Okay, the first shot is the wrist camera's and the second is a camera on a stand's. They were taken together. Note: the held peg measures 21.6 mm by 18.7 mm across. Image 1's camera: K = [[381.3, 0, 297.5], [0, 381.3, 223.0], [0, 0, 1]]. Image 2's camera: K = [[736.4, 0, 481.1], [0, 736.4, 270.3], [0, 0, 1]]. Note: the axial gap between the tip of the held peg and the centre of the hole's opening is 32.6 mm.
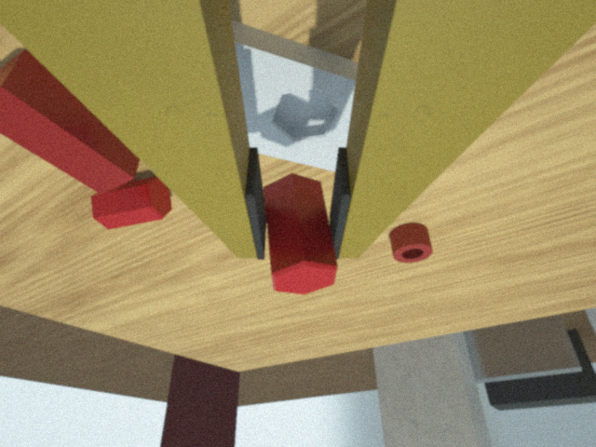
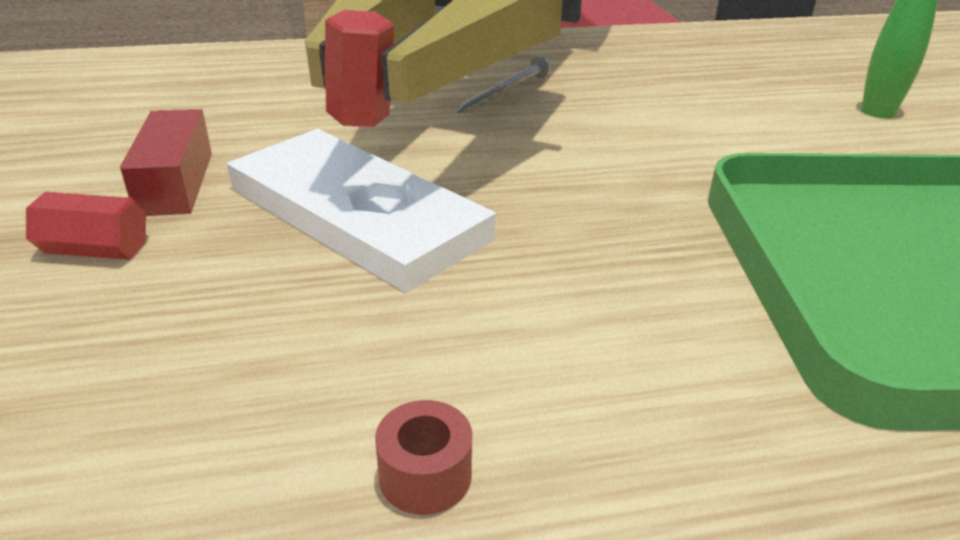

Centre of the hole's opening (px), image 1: [304, 116]
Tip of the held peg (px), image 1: [292, 192]
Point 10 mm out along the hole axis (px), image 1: [305, 135]
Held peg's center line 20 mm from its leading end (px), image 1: [299, 243]
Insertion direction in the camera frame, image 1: [-0.01, -0.83, 0.55]
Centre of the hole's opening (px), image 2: [381, 196]
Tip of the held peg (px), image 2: [357, 115]
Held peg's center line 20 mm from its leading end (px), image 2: [359, 59]
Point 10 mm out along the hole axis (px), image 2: [380, 172]
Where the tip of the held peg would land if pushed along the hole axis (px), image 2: [364, 198]
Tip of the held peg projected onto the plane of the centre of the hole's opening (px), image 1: [291, 125]

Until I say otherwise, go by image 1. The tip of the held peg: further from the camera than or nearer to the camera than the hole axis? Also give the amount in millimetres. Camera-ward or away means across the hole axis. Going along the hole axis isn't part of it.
3.9 mm further

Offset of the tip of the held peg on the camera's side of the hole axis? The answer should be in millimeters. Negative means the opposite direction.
-3.9

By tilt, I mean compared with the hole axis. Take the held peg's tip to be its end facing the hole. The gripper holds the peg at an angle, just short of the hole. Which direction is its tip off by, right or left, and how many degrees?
Left, 6.1 degrees

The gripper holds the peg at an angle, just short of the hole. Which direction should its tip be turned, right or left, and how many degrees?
Right, 6.1 degrees

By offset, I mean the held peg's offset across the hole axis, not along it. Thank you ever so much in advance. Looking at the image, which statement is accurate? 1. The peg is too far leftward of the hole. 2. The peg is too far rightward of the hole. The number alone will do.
1

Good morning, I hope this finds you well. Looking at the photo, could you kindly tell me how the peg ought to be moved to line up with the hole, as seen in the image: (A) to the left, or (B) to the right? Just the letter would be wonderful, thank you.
B

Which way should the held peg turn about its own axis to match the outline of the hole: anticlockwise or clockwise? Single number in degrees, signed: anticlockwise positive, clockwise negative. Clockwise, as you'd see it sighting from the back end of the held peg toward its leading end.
-20.0

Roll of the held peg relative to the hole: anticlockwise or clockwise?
Anticlockwise
